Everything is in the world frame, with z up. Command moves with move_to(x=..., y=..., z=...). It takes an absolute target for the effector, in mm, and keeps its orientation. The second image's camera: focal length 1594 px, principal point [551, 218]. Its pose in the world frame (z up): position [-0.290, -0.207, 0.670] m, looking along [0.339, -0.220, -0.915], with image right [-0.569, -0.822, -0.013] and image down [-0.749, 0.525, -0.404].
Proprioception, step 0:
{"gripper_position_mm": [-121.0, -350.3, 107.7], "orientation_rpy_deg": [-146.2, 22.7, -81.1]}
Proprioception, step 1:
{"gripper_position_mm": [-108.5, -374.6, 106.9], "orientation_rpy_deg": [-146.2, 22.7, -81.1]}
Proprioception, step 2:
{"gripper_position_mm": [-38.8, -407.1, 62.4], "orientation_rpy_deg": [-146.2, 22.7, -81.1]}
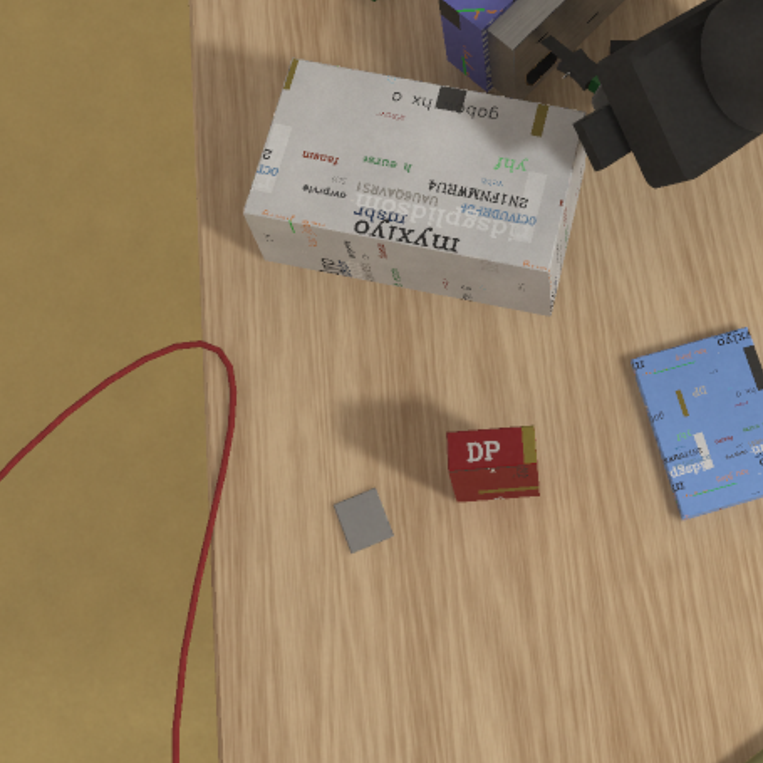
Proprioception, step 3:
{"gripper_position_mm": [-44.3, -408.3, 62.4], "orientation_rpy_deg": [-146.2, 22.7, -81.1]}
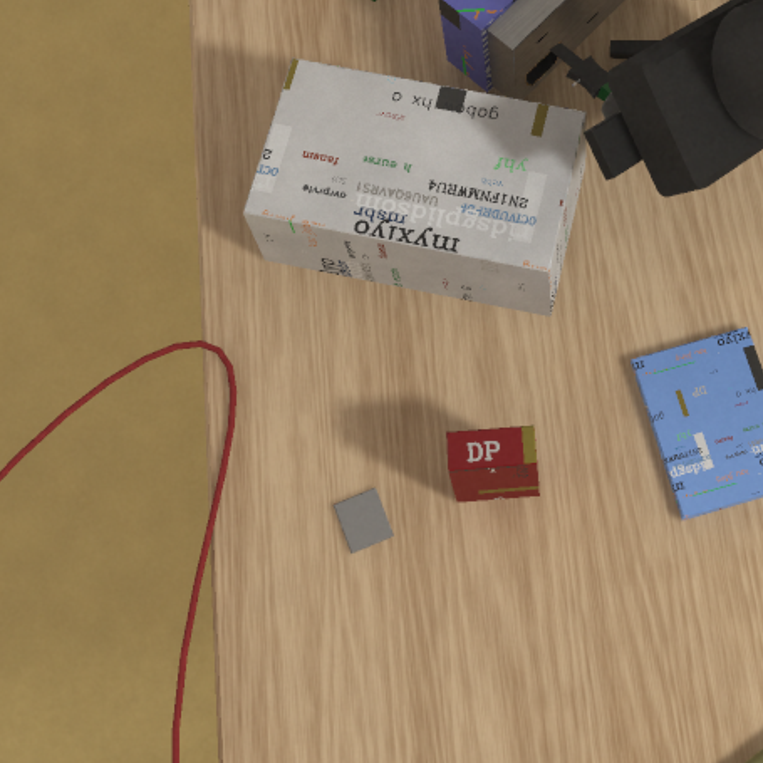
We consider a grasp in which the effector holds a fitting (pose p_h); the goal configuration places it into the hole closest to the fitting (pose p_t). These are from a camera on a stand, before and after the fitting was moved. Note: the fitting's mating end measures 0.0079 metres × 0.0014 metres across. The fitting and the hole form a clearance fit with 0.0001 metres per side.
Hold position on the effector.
move_to(x=-44.3, y=-408.3, z=62.4)
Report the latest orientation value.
[-146.2, 22.7, -81.1]
